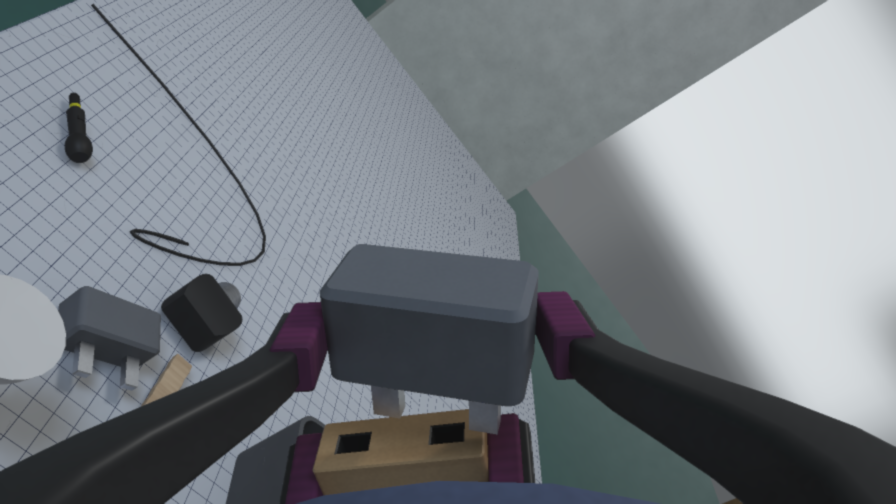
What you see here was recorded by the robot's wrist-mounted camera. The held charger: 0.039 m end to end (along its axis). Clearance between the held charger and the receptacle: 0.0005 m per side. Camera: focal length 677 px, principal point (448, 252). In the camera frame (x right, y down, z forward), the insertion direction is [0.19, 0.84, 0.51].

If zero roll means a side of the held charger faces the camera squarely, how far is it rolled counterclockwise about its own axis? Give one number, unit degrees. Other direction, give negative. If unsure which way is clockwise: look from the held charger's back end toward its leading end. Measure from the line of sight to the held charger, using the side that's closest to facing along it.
-16
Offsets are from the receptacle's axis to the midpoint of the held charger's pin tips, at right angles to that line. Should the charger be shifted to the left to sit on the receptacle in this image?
Yes
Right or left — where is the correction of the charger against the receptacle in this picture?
Left
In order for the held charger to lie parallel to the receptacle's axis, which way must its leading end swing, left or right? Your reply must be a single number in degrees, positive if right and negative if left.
+10
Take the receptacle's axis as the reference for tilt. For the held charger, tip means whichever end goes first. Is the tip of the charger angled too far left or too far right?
Too far left
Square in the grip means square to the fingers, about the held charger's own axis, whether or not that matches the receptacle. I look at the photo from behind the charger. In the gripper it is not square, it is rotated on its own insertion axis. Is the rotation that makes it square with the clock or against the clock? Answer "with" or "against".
against
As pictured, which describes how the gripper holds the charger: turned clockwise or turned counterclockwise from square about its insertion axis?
It's held turned clockwise from square.
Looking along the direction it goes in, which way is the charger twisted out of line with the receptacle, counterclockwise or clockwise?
It's twisted 11° clockwise out of line.
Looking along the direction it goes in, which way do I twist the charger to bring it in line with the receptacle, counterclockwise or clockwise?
Twist it 11° counterclockwise.
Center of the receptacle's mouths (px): (399, 438)
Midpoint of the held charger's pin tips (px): (436, 419)
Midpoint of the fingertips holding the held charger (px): (432, 316)
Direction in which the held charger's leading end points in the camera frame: [0.02, 0.86, 0.51]
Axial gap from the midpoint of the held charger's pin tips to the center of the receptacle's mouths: 4.0 mm
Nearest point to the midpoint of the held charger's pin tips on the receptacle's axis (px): (395, 425)
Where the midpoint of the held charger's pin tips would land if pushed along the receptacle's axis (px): (440, 431)
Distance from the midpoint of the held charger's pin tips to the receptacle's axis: 9.4 mm
